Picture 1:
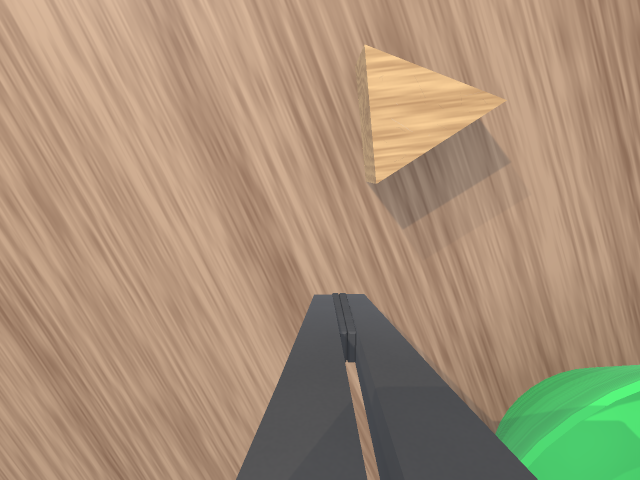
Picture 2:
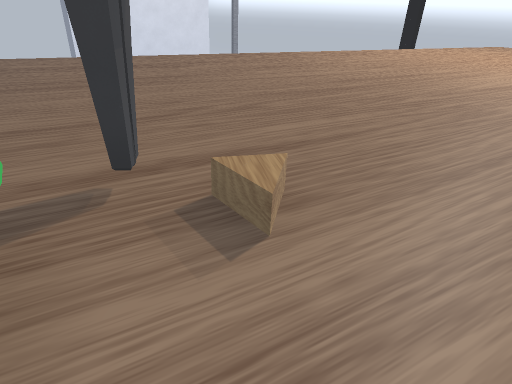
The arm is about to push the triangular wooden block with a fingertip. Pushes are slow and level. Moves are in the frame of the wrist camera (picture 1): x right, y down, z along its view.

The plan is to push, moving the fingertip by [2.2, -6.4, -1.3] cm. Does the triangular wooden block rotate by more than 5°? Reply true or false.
true

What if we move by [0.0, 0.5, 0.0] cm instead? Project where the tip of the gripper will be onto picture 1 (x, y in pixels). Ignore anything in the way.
[338, 318]

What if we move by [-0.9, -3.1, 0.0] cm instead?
[314, 222]

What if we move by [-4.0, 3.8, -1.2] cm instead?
[220, 425]

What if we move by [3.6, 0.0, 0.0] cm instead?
[435, 304]

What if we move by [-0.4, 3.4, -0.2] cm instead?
[329, 398]
